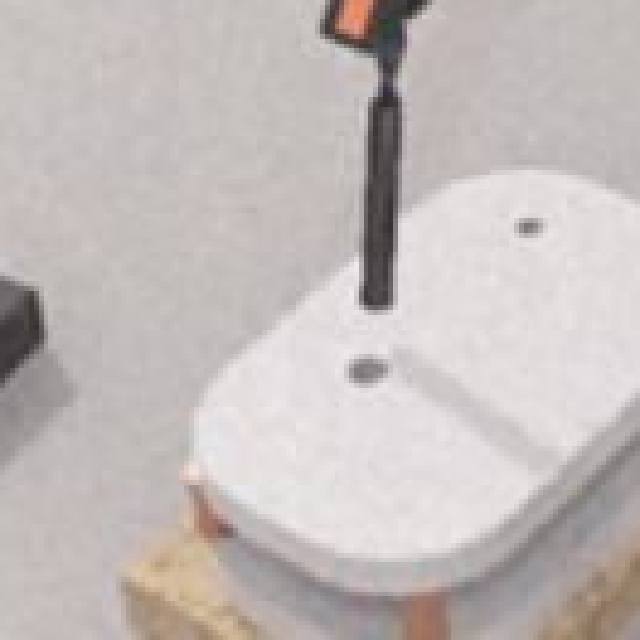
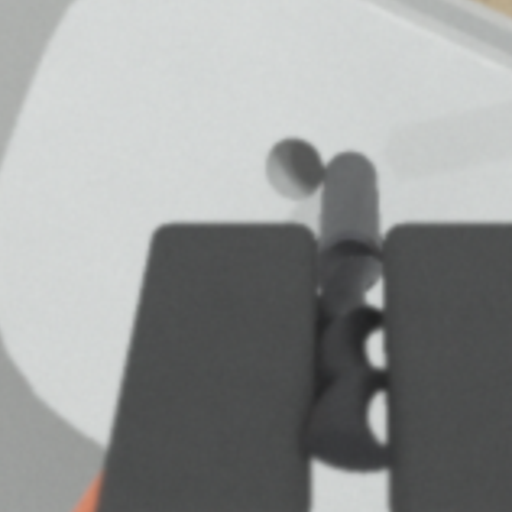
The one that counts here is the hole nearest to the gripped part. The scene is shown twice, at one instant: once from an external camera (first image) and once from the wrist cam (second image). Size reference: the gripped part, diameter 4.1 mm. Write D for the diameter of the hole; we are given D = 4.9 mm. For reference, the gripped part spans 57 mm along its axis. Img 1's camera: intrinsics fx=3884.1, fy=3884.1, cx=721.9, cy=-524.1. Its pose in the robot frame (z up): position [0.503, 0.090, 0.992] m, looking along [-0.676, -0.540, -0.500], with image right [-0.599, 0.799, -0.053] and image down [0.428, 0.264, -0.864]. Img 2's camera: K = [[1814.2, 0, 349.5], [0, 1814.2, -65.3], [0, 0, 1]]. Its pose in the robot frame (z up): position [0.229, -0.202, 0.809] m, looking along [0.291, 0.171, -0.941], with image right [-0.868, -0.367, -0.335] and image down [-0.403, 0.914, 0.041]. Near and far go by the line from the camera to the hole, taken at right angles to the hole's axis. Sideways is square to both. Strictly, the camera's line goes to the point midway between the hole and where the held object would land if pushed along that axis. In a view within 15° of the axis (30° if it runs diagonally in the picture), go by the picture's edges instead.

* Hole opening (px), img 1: (367,370)
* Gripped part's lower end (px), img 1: (376,306)
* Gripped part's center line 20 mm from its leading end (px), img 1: (384,145)
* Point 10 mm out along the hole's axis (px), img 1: (358,305)
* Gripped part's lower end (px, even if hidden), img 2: (350,176)
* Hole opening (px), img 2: (294,169)
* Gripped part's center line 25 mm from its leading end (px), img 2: (350,263)
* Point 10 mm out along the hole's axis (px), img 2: (244,191)
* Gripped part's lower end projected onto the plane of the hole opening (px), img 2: (368,167)
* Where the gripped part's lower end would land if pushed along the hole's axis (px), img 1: (379,334)

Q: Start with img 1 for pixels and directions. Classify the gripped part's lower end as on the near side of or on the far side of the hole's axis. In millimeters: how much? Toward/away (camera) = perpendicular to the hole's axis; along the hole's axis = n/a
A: 5.8 mm to the far side

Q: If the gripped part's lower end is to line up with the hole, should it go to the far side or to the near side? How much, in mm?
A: 5.8 mm to the near side

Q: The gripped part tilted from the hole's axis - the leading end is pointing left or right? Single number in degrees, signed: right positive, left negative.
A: -9.4

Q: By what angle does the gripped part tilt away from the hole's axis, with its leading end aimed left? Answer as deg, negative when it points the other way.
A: 9.4

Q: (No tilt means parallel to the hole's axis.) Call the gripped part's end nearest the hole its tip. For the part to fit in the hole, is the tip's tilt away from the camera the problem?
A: No

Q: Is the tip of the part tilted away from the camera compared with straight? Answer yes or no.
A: no

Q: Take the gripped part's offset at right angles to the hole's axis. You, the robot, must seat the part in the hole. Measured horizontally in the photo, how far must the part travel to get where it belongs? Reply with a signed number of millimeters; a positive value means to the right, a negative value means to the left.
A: -2.0 mm

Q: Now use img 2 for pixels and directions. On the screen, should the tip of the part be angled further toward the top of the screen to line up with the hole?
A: No

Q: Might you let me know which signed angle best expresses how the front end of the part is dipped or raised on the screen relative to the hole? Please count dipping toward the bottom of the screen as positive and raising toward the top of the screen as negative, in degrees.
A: -10.4°
